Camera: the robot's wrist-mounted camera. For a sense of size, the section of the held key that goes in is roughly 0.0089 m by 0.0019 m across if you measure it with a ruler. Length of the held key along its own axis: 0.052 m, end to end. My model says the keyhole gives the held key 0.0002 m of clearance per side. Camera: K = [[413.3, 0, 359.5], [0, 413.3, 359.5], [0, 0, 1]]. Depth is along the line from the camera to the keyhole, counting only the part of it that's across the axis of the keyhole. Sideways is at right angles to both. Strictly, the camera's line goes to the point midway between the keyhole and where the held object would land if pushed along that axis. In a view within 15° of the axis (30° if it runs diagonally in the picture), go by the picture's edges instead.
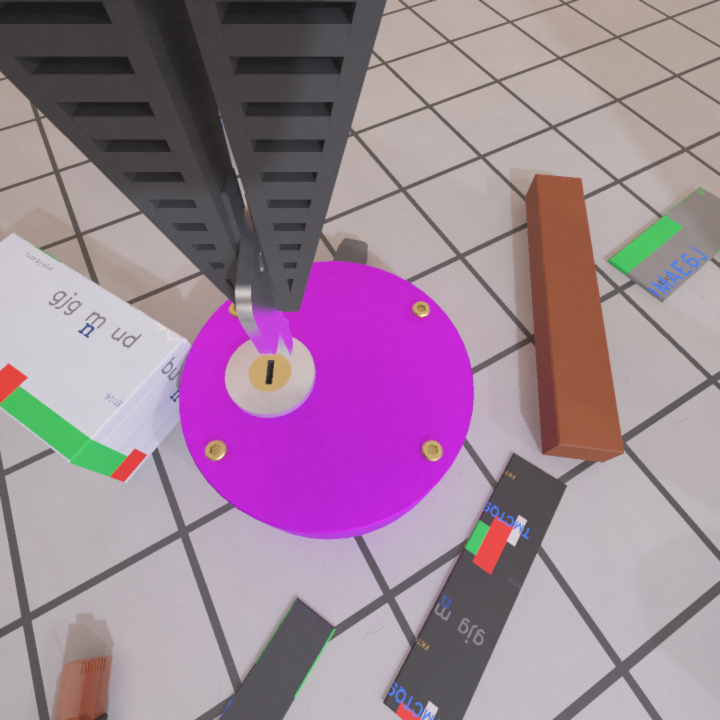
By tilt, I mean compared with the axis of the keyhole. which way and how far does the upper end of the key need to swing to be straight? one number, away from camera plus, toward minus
+6°

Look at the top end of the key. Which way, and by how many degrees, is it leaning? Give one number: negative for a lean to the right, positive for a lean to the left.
+2°

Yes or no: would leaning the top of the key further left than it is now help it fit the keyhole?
no

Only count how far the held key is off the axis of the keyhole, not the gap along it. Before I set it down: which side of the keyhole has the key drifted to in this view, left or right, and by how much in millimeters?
Right, 9 millimeters
